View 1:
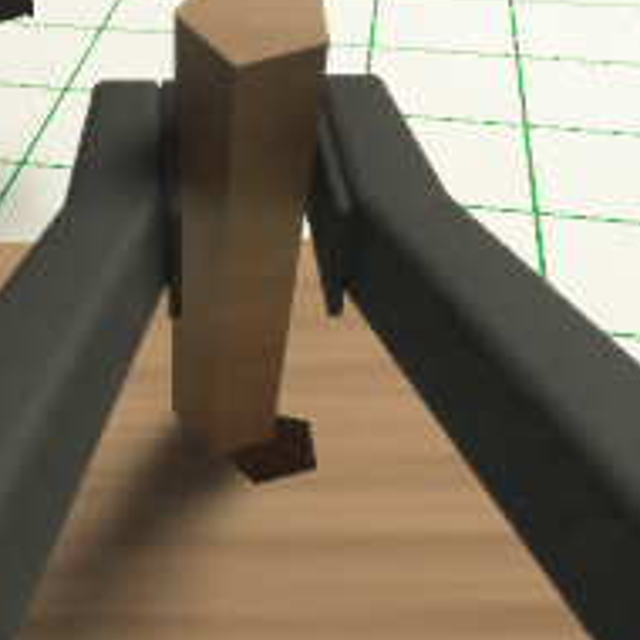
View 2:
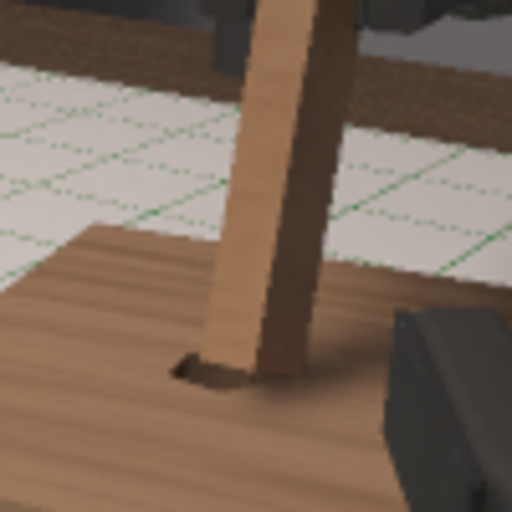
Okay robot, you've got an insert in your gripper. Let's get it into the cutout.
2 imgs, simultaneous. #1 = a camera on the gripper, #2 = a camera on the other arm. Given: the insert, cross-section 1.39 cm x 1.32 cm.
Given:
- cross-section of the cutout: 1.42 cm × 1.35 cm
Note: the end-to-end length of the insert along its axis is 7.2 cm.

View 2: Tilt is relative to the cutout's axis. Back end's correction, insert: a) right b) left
b

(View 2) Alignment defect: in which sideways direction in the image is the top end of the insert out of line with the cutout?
Right

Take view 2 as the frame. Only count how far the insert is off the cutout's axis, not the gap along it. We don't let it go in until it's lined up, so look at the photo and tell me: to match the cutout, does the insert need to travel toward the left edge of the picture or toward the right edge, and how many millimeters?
Toward the left edge, 4.3 mm

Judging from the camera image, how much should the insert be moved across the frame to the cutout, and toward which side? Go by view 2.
4.3 mm toward the left

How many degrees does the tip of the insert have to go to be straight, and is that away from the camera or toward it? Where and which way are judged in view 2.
18°, away from the camera

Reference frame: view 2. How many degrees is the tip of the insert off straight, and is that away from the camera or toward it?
18°, toward the camera

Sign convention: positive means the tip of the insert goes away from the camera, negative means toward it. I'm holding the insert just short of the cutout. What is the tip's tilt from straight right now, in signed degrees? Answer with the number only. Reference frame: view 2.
-18

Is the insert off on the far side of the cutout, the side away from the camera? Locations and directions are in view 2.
No

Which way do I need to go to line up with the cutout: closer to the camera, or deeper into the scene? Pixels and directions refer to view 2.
Deeper into the scene.
